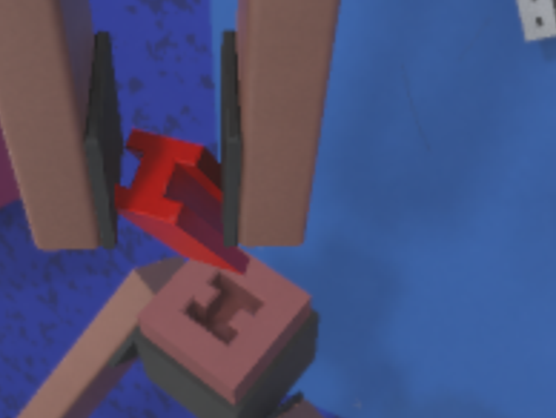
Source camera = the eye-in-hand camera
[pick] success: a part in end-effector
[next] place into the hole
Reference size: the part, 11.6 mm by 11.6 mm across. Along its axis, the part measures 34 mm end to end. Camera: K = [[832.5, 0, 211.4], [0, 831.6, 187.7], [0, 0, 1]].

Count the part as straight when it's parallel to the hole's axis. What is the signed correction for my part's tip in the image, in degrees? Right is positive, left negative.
-16°
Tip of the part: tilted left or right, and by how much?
Right by 16°
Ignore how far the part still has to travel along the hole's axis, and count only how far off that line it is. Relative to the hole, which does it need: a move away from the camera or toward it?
away
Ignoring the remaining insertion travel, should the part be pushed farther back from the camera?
Yes.
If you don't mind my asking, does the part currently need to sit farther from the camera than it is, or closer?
farther
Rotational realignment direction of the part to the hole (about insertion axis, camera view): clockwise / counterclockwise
clockwise
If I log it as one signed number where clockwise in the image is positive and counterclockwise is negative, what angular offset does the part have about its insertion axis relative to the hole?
-16°
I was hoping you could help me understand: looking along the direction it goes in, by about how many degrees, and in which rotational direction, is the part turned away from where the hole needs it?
16° counterclockwise
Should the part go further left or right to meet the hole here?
left
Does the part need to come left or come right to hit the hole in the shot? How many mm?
Left, 2 mm
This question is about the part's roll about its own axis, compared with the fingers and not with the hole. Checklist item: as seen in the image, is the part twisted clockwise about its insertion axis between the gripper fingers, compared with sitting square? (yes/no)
Yes
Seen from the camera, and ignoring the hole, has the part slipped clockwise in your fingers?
Yes
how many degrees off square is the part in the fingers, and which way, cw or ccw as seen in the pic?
22° cw
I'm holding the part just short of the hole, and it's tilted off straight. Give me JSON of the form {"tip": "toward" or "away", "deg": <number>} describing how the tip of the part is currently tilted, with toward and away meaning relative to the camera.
{"tip": "away", "deg": 14}
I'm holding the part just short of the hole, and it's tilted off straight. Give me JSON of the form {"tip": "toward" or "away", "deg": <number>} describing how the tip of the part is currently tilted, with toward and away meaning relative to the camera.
{"tip": "away", "deg": 14}
